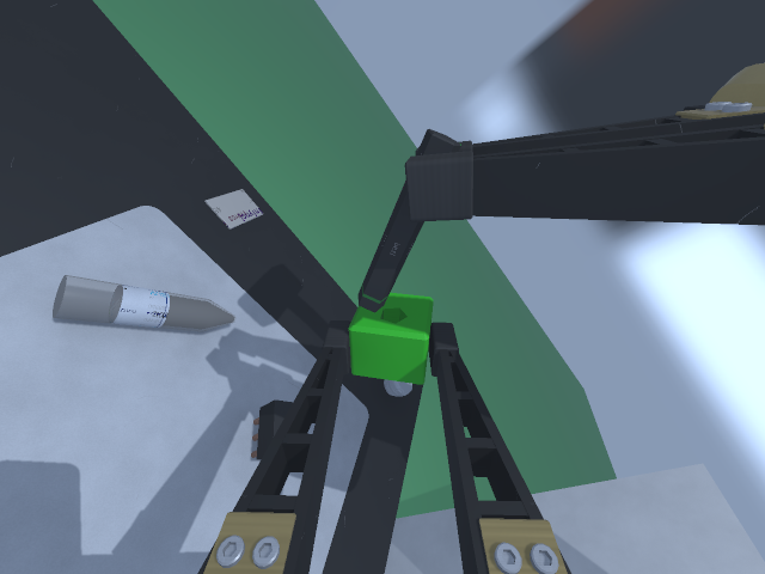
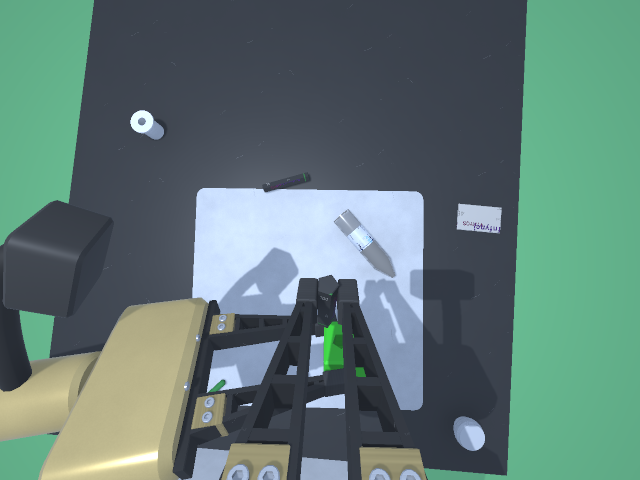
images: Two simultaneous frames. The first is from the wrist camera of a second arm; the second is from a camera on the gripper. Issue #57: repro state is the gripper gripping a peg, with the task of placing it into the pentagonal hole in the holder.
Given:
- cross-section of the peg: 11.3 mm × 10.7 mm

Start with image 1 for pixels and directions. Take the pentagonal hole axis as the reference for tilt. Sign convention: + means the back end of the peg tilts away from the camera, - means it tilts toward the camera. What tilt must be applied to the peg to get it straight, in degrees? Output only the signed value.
+3

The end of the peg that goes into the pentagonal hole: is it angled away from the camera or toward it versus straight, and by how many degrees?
Away from the camera, 3°

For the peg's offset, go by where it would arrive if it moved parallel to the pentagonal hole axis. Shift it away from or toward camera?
Away

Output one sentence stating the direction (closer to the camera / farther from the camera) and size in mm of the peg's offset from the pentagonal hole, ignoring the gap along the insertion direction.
The peg is 9.8 mm closer to the camera.

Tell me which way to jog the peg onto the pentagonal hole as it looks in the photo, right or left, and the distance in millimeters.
Right, 10.0 millimeters

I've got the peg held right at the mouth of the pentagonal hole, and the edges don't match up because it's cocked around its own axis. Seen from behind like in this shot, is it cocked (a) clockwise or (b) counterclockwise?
b

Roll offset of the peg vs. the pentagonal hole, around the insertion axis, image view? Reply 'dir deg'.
ccw 17

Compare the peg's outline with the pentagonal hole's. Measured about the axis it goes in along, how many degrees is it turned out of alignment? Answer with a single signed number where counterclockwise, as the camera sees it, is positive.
+17 degrees

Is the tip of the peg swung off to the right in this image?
No.
